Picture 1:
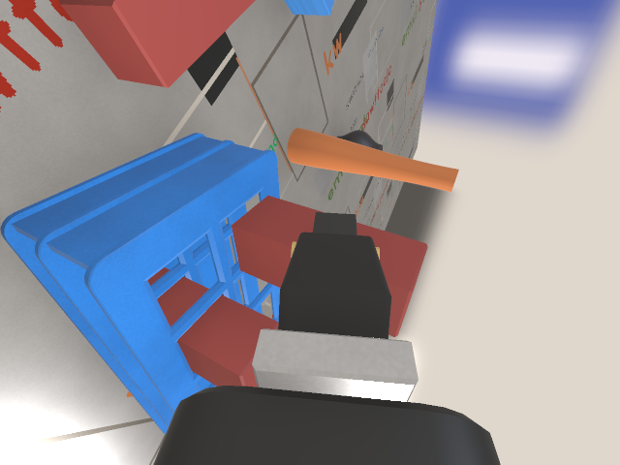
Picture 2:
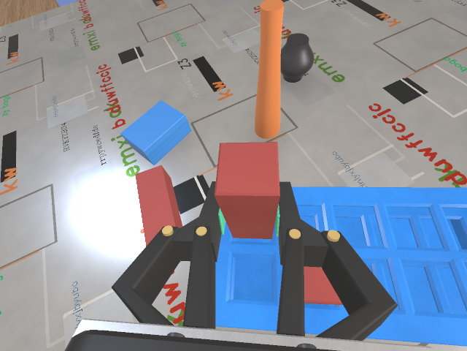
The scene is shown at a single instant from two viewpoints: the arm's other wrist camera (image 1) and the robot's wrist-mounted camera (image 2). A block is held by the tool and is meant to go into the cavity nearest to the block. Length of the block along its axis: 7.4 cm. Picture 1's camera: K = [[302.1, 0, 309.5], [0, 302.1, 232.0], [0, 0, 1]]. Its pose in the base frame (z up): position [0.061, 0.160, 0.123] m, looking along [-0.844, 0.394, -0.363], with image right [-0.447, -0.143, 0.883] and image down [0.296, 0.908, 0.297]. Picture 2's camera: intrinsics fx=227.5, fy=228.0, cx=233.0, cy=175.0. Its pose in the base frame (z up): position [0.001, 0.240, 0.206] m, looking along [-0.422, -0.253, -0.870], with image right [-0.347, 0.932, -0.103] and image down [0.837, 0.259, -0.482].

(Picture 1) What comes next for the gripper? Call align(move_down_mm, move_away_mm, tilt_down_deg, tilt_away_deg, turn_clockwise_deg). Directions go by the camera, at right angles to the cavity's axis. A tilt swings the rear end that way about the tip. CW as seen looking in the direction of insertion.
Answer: align(0.4, -0.4, 0, 0, 0)

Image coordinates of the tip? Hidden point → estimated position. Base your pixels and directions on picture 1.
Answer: (252, 232)

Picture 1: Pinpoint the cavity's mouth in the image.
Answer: (247, 231)

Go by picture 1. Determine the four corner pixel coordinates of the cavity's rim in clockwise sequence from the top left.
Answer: (222, 223), (262, 192), (267, 237), (233, 271)

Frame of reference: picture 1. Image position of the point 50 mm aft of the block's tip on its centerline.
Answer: (352, 268)

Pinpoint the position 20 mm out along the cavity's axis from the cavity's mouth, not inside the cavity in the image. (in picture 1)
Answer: (284, 244)

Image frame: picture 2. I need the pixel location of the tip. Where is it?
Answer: (252, 220)

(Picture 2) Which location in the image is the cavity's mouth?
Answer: (252, 221)

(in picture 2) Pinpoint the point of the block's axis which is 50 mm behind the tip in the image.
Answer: (249, 190)

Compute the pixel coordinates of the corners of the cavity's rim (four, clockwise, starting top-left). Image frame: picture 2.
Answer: (234, 203), (271, 204), (272, 242), (232, 240)

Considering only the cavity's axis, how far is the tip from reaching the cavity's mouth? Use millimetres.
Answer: 2 mm

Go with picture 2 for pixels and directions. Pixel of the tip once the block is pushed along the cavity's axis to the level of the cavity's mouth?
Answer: (252, 221)

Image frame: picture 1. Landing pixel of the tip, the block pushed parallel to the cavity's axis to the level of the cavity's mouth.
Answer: (248, 230)
